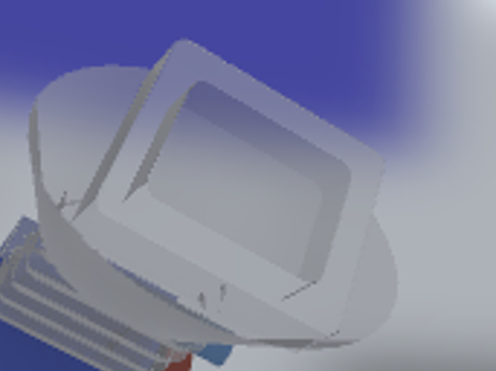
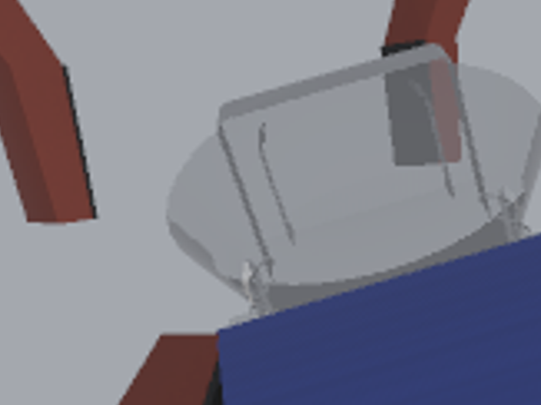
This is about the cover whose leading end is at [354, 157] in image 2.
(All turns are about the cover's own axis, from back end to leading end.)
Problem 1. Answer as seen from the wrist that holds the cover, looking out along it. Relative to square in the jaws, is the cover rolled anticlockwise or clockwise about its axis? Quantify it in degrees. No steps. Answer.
14° anticlockwise
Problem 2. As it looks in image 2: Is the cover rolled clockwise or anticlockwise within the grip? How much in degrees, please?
14° anticlockwise
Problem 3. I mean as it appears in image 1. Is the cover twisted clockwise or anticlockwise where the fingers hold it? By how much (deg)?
14° clockwise
